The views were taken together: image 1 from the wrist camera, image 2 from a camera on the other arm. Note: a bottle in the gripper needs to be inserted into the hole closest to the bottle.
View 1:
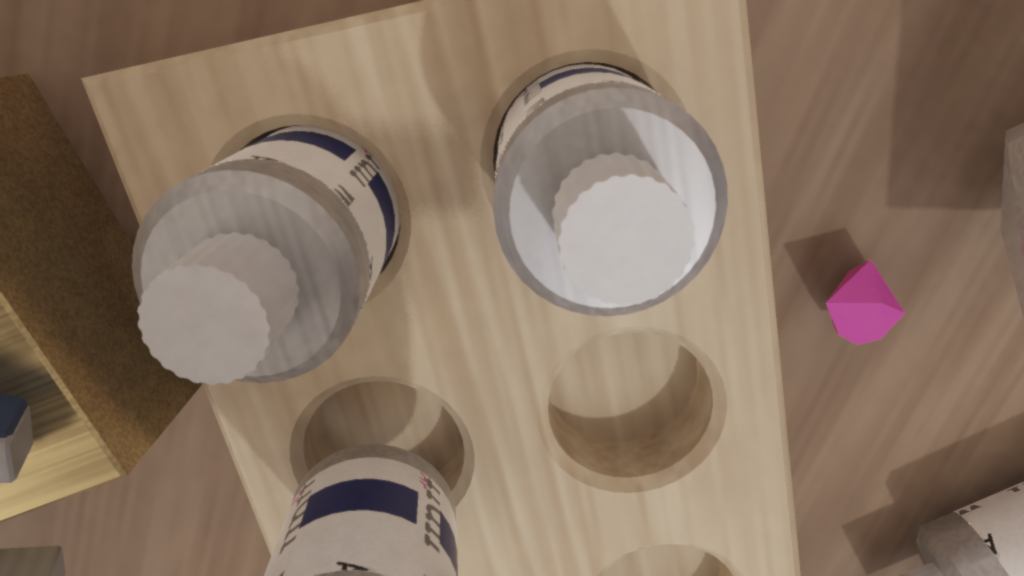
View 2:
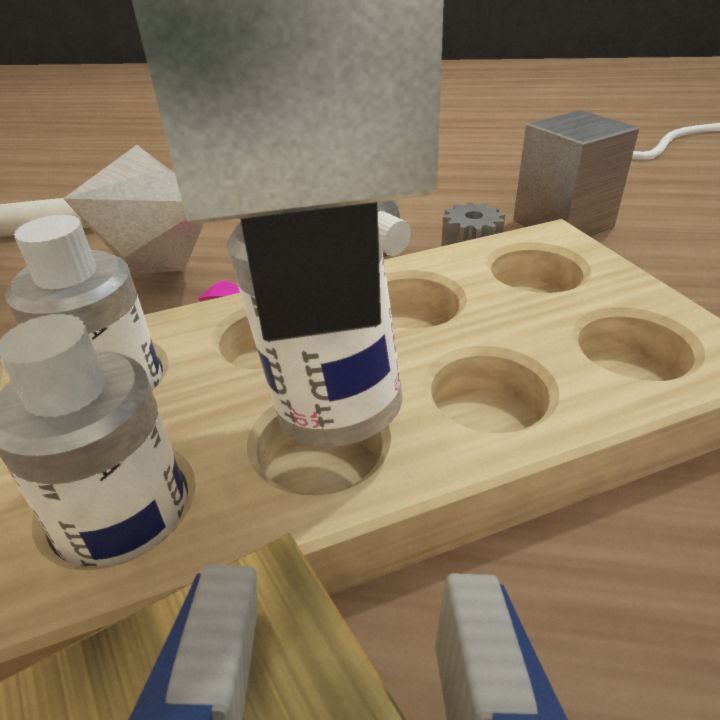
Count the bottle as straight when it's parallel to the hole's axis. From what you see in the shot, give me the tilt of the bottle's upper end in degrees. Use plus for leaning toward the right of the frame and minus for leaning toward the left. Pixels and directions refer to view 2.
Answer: -6°
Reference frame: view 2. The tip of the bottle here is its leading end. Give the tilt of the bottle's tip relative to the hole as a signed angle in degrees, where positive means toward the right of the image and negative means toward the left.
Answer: +6°
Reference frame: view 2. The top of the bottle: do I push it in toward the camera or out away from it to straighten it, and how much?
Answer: In toward the camera, 5 degrees
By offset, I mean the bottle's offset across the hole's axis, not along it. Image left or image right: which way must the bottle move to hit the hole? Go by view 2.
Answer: Image left
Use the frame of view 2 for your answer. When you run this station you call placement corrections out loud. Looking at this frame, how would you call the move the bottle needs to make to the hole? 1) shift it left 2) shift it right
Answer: 1
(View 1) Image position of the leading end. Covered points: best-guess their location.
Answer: x=375, y=512
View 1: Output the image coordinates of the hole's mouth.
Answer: x=382, y=458
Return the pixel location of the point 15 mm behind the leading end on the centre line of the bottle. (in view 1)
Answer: x=366, y=564
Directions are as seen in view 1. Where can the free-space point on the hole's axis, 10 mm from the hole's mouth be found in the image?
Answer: x=372, y=491
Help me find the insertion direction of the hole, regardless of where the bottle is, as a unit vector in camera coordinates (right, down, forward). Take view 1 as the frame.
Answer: [0.00, -0.35, 0.94]
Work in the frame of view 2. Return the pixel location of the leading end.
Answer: x=341, y=409
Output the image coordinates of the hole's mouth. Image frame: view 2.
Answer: x=318, y=437
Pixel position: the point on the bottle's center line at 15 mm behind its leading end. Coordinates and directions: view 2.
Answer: x=329, y=356
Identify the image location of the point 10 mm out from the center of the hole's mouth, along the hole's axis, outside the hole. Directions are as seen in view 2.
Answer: x=315, y=406
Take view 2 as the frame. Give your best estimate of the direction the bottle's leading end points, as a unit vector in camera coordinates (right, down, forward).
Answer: [0.16, 0.82, 0.56]
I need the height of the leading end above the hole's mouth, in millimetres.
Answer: 8 mm
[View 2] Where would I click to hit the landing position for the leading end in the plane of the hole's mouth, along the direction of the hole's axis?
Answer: x=343, y=435
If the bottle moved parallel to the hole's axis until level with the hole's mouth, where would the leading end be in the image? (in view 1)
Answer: x=382, y=485
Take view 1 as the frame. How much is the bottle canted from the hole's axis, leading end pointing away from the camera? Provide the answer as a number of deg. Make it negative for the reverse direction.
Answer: +7
